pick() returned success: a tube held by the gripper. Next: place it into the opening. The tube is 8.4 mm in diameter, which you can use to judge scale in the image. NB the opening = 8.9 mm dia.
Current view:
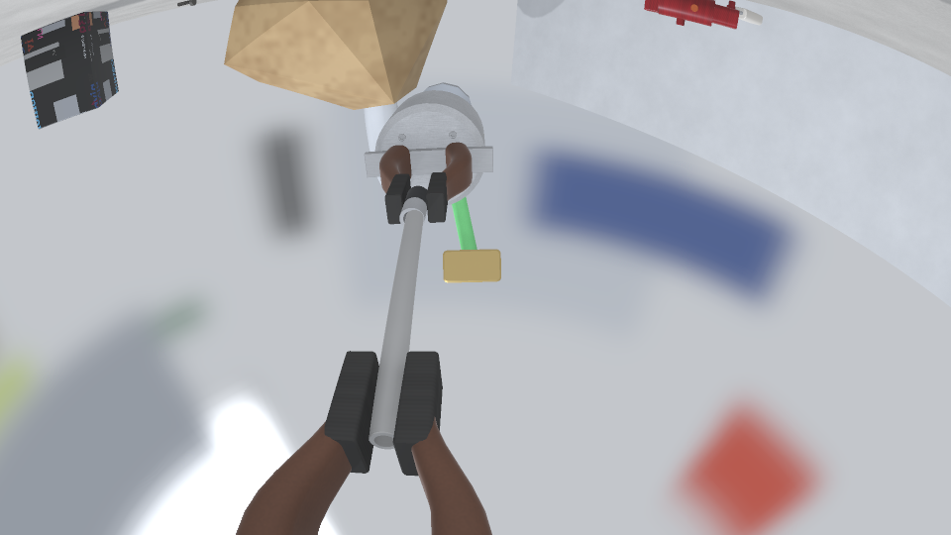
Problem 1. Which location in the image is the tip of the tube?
(414, 217)
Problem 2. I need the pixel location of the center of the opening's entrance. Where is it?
(412, 219)
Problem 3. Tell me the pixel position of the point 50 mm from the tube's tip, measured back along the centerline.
(405, 281)
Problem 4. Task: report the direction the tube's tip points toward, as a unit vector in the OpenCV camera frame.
[-0.05, -0.57, 0.82]
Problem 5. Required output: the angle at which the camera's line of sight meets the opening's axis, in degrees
28°
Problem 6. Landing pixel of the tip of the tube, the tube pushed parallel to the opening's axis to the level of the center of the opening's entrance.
(416, 210)
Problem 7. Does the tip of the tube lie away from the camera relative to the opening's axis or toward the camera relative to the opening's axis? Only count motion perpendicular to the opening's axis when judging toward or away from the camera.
toward
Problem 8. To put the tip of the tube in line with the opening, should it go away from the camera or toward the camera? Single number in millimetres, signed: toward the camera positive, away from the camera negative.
-5
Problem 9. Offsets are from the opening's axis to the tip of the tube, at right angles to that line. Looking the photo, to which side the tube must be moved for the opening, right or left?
Left
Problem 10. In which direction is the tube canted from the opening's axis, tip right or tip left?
left
